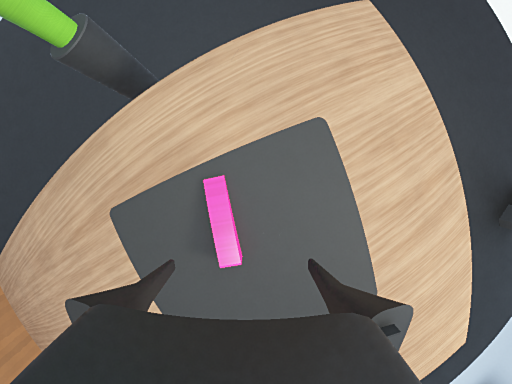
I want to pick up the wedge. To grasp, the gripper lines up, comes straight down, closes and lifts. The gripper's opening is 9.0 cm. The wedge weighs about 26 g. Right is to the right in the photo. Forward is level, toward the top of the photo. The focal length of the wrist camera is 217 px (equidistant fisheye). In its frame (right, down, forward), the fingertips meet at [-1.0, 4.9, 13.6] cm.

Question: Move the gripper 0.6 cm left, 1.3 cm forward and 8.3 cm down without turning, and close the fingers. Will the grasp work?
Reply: No.

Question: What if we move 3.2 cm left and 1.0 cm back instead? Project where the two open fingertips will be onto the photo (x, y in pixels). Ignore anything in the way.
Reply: [137, 272] and [260, 278]

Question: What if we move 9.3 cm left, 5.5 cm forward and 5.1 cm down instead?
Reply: [105, 181] and [187, 177]

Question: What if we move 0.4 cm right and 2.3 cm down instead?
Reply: [189, 252] and [306, 251]

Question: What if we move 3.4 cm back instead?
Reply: [180, 304] and [303, 304]

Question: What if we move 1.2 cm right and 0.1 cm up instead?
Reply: [190, 266] and [324, 263]

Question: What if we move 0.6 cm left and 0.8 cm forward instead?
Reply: [165, 252] and [300, 252]

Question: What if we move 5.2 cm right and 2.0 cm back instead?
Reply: [250, 292] and [370, 280]

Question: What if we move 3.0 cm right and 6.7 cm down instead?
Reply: [228, 236] and [321, 233]
